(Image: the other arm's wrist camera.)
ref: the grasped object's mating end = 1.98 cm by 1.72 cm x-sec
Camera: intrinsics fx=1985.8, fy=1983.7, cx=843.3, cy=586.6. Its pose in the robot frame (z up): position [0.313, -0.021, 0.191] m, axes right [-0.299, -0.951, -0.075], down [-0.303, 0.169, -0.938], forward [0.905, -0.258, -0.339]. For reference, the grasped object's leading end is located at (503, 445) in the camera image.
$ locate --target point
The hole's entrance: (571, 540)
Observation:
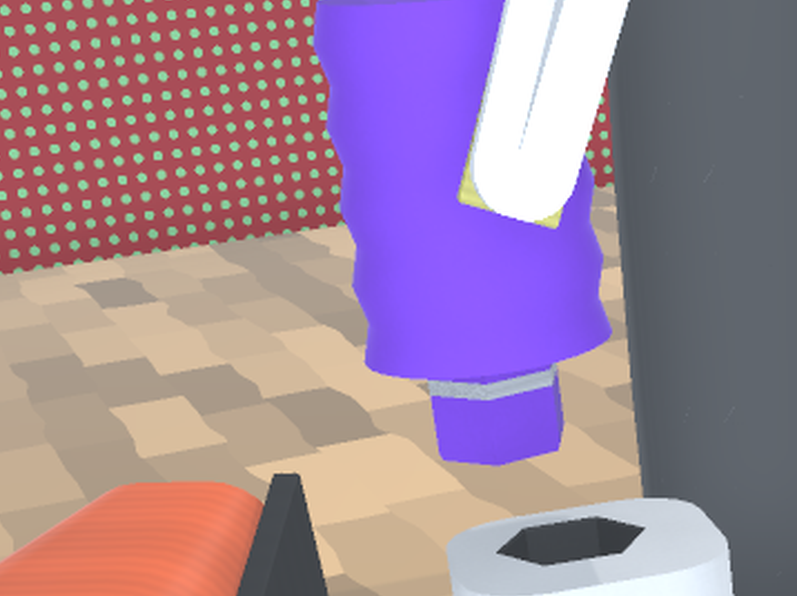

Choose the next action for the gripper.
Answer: Swing the grasped object's upper end 2 degrees away from the camera, pivoting on its tip. Turn it 16 degrees clockwise, as seen from its upper end. Shift the grasped object 7.8 mm right and 10.0 mm towards the camera. Then guide it straight in.
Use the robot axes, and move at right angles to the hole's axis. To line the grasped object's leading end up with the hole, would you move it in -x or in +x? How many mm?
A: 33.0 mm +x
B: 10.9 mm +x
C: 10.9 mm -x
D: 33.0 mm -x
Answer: C
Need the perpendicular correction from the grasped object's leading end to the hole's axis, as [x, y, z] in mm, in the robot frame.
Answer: [-10.9, -6.5, 0.0]
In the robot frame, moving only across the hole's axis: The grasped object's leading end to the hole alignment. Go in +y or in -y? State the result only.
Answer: -y
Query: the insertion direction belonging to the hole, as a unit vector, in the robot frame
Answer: [0.00, 0.00, -1.00]
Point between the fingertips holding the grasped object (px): (477, 203)
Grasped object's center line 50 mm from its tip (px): (455, 95)
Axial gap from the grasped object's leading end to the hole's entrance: 12.4 mm
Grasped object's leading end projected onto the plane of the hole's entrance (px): (514, 526)
